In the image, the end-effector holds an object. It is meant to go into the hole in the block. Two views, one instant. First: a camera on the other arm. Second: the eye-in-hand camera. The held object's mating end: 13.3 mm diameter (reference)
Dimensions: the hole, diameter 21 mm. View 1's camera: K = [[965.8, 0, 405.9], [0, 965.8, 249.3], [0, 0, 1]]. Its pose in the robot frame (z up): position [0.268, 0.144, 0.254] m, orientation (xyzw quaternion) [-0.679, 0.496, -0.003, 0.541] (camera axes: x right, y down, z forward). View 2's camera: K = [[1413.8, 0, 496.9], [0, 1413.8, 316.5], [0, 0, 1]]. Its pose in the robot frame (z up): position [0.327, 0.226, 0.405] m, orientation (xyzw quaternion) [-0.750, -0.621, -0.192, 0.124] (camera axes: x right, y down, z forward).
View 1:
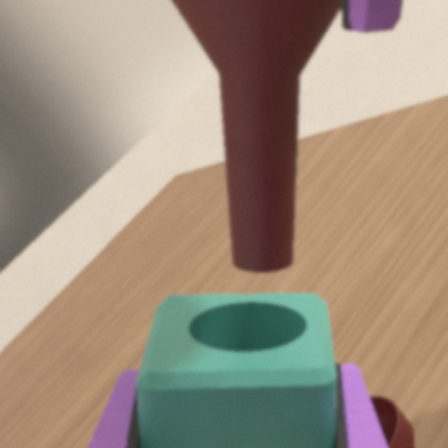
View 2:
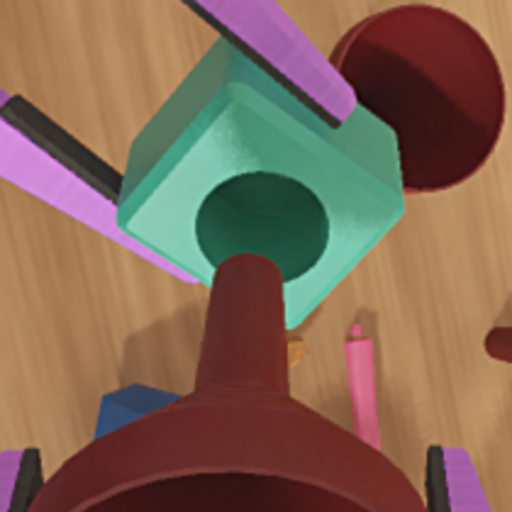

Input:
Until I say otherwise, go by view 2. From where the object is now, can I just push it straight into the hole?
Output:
Yes. It's lined up and straight, so guide it straight in.
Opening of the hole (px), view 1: [248, 325]
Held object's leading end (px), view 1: [262, 261]
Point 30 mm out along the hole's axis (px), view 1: [244, 163]
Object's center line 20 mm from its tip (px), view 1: [261, 150]
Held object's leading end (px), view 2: [248, 282]
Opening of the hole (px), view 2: [262, 230]
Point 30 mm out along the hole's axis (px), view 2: [258, 338]
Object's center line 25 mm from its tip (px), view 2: [242, 381]
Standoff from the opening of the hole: 12.4 mm
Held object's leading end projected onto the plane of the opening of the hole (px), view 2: [250, 240]
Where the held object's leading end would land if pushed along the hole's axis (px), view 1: [263, 326]
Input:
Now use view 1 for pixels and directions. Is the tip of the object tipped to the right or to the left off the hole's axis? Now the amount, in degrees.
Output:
0°
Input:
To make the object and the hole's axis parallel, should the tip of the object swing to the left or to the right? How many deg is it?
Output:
0°
